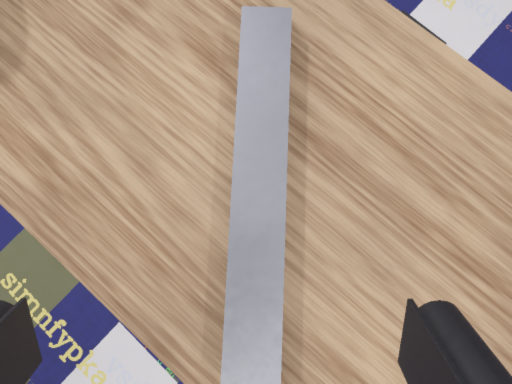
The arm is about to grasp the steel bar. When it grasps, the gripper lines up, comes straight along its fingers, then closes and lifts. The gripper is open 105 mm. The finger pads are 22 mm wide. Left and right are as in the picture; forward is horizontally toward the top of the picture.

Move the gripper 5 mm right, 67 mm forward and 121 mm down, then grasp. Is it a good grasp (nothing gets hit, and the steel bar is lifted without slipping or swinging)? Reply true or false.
true

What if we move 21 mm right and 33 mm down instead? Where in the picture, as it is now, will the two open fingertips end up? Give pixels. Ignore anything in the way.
(144, 312) and (426, 313)

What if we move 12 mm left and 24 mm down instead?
(43, 316) and (340, 316)
